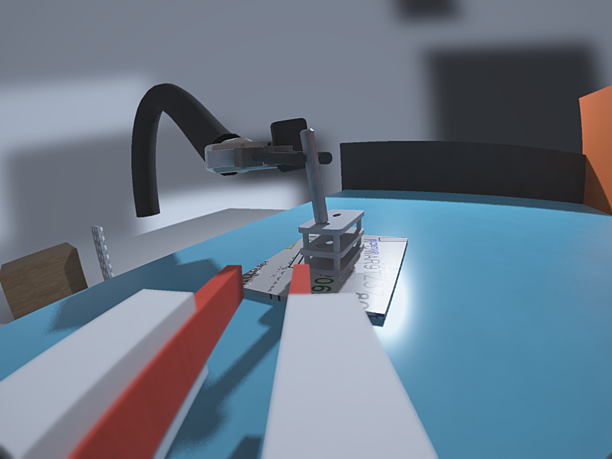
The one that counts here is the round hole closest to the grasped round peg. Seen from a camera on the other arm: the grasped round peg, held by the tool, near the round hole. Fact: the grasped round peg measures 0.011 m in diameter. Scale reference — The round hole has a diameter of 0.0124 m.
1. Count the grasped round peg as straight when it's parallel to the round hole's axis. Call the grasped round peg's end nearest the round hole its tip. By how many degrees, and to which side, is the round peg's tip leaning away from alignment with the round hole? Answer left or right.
6 degrees, right
